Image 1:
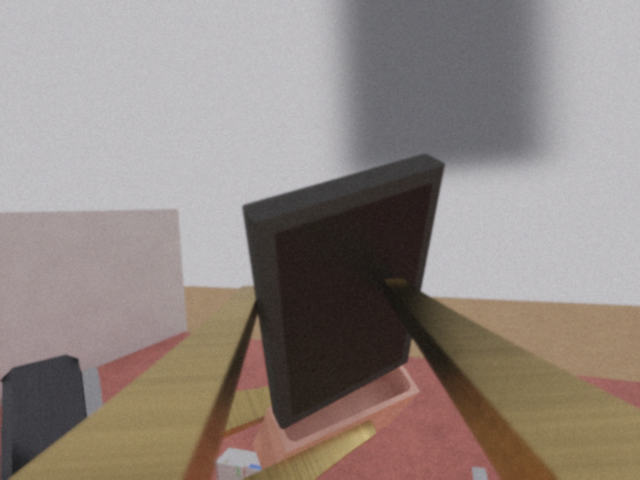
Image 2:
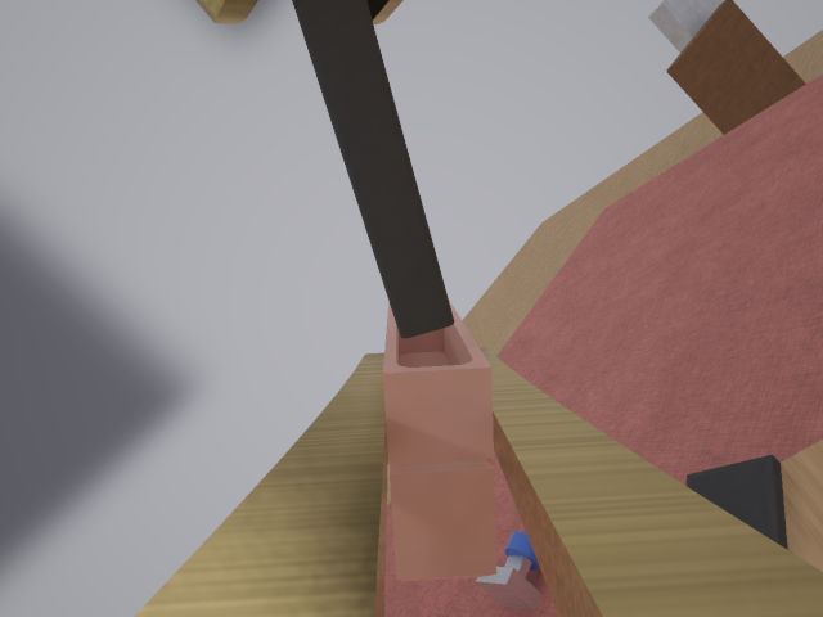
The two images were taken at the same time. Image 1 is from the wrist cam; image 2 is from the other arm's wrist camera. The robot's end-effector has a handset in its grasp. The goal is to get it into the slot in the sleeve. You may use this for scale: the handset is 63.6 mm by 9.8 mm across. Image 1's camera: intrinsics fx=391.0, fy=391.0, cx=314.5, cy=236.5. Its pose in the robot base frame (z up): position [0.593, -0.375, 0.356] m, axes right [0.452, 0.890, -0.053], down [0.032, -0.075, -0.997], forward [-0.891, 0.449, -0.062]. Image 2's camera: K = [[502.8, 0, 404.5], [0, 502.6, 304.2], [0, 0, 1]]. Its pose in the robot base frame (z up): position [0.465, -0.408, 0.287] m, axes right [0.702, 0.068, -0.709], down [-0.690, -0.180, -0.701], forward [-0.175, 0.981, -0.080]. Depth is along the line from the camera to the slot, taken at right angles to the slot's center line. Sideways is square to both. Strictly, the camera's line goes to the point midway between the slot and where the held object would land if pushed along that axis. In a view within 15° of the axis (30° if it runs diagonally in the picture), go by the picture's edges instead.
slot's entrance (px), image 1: (349, 398)
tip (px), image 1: (343, 384)
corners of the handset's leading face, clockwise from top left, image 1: (271, 410), (395, 346), (409, 361), (281, 430)
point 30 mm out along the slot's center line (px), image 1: (373, 365)
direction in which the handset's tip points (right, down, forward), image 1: [0.02, 0.81, 0.58]
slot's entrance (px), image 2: (425, 325)
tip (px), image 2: (413, 275)
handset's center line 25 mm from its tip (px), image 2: (381, 168)
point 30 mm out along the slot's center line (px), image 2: (419, 202)
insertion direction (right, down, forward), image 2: [0.05, 0.98, 0.18]
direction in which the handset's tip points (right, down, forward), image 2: [0.28, 0.89, 0.36]
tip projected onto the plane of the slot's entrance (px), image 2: (416, 332)
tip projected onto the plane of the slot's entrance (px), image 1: (334, 398)
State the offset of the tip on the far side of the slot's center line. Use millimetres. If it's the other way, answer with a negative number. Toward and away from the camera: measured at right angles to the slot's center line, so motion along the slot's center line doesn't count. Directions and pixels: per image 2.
-7
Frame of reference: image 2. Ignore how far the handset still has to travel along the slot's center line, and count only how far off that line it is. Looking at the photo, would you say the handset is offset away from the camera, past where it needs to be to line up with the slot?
No
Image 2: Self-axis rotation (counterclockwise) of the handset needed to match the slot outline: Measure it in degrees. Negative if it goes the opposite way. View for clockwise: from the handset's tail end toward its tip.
-1
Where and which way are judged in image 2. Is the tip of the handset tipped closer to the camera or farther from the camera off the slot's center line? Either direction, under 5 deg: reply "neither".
farther
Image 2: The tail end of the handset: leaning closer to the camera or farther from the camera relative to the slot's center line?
closer
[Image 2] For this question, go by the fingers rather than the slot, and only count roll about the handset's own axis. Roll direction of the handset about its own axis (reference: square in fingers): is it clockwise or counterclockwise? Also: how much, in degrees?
26 deg counterclockwise
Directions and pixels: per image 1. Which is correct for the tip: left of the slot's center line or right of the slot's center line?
left
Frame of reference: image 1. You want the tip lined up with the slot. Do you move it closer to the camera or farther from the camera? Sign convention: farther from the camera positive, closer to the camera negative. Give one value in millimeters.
5
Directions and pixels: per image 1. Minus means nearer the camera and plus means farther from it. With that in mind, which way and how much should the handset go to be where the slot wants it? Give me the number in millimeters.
+5 mm
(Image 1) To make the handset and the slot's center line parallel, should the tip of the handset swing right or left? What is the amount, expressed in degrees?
17 deg left
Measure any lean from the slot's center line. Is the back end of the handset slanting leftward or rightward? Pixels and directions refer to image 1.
It slants leftward.
